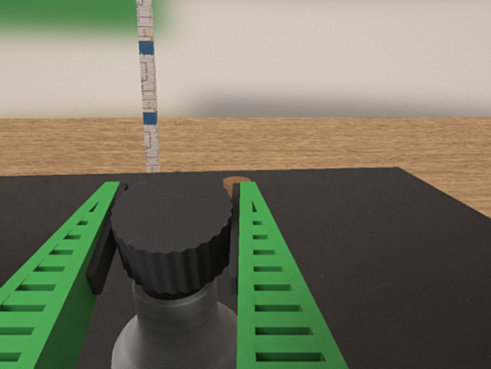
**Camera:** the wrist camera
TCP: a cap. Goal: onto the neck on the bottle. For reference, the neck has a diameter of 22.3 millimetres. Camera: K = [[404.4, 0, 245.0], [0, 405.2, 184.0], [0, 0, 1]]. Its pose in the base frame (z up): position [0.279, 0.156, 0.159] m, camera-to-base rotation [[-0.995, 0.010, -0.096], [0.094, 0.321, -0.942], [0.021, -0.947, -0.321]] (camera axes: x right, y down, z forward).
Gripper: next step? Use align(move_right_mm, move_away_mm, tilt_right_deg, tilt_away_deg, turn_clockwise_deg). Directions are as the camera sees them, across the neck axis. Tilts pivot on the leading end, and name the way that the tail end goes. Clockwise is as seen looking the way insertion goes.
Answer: align(-1.8, 0.6, 2, 15, 0)
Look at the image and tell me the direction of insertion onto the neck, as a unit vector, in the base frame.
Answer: [-0.05, -0.09, -0.99]
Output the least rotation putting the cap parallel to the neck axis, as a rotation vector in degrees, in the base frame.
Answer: [15, -1, -1]
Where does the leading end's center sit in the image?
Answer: (178, 247)
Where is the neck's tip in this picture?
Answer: (174, 277)
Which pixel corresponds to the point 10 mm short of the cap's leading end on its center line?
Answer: (174, 219)
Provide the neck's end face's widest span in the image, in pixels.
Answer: 81
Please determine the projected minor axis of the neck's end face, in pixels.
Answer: 48
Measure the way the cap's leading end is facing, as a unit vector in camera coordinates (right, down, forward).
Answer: [0.00, 0.78, 0.63]
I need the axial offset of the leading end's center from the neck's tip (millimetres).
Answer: 9.6
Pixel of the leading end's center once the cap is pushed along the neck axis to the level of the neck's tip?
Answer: (181, 278)
